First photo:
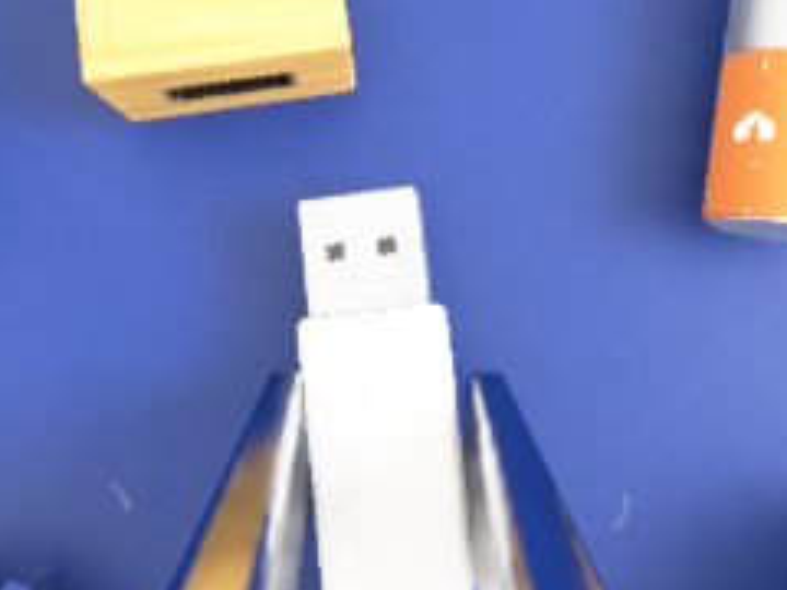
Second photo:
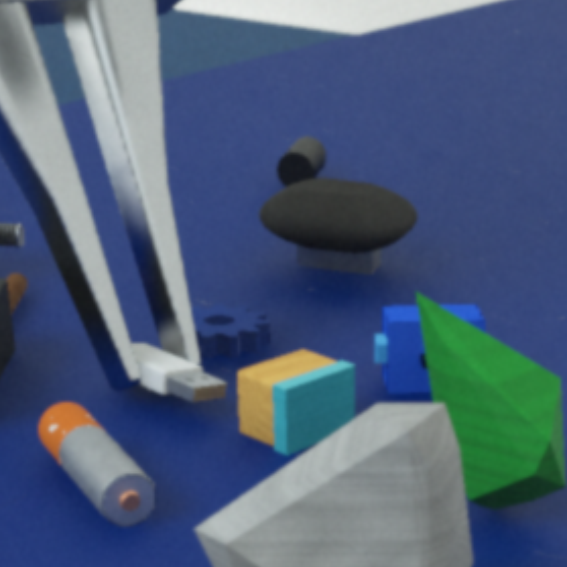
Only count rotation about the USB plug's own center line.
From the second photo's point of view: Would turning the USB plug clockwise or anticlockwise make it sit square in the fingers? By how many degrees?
anticlockwise, 9 degrees
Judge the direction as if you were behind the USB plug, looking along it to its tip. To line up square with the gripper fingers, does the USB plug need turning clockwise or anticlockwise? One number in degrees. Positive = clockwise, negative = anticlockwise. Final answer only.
9
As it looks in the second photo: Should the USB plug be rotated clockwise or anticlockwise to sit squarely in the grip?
anticlockwise
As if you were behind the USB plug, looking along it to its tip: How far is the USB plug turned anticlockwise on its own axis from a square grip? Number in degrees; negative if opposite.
9
